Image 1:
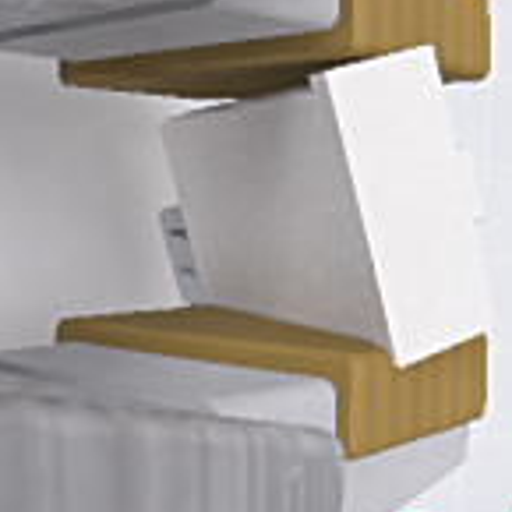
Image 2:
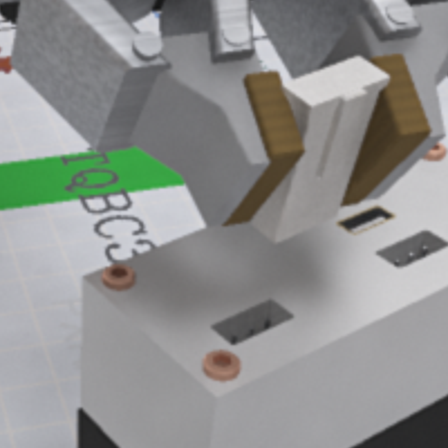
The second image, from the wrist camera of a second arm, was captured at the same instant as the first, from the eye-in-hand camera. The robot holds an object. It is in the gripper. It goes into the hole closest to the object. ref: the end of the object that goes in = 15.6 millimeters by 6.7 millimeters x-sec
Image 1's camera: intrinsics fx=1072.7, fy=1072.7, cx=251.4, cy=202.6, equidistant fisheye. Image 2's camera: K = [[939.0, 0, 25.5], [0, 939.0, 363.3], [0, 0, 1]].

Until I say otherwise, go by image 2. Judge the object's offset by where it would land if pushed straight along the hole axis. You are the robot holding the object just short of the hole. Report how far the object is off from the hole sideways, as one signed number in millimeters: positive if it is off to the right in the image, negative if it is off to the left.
+4.3 mm

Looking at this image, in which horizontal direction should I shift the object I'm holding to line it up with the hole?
To the left.

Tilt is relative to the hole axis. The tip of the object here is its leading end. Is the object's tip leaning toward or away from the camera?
It's leaning away from the camera.

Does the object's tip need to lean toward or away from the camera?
It needs to lean toward the camera.

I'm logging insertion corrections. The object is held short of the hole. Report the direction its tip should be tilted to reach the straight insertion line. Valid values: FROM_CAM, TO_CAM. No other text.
TO_CAM

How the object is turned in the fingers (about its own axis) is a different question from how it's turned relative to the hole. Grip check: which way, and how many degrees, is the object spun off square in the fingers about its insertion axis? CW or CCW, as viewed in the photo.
CCW 17°

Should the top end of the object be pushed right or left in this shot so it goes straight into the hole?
Left.

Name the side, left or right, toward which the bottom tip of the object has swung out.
left

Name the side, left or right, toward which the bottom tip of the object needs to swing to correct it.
right

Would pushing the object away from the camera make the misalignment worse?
Yes

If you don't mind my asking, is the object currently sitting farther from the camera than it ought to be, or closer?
farther
